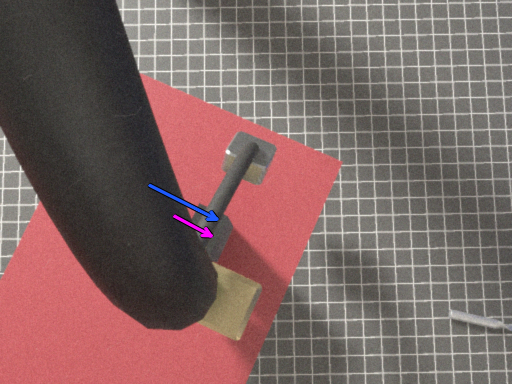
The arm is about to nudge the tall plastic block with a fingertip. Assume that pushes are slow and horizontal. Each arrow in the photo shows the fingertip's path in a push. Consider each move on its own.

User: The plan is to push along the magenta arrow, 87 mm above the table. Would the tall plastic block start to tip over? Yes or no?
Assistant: Yes

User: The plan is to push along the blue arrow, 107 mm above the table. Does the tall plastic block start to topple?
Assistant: Yes
